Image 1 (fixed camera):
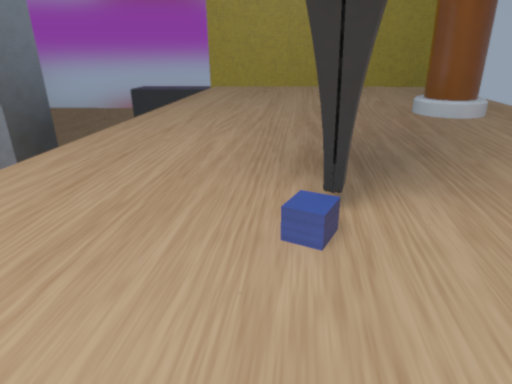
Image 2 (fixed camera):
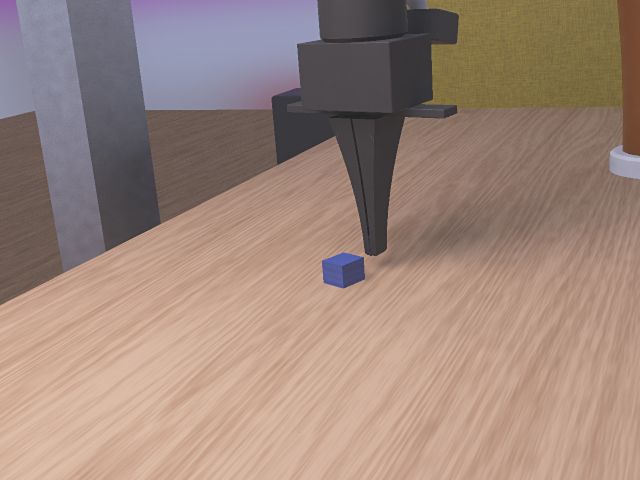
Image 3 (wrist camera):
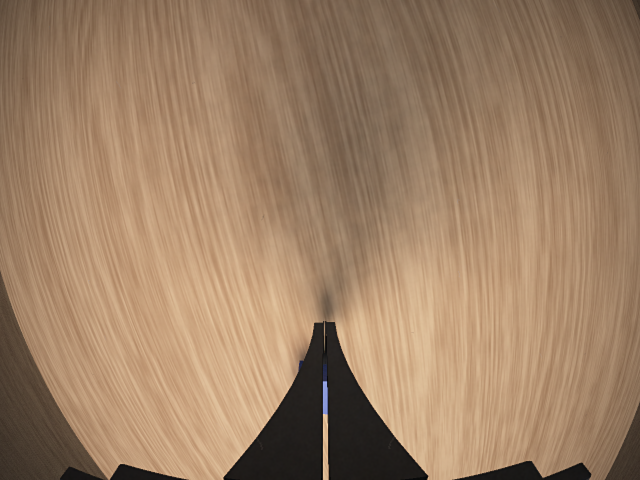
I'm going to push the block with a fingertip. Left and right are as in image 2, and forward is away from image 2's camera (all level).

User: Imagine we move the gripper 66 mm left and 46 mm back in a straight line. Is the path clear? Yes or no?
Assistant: No
